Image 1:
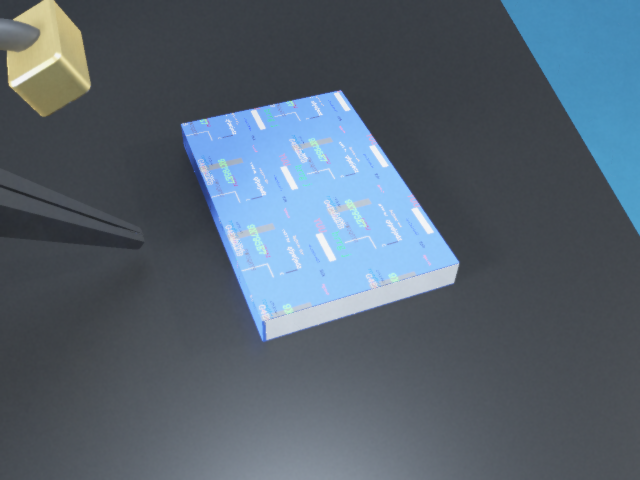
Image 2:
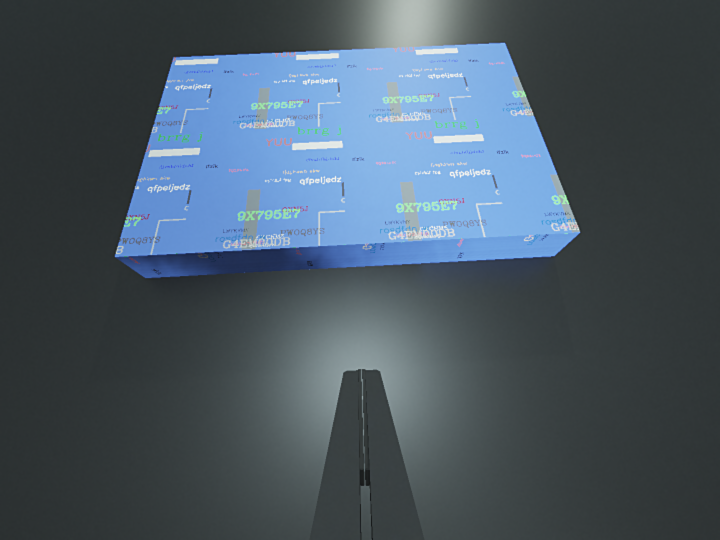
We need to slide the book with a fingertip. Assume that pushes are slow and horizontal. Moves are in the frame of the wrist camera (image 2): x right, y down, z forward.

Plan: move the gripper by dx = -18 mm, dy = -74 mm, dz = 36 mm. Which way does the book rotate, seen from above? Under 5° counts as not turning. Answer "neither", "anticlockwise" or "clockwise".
clockwise

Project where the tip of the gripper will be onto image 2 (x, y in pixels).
(322, 188)
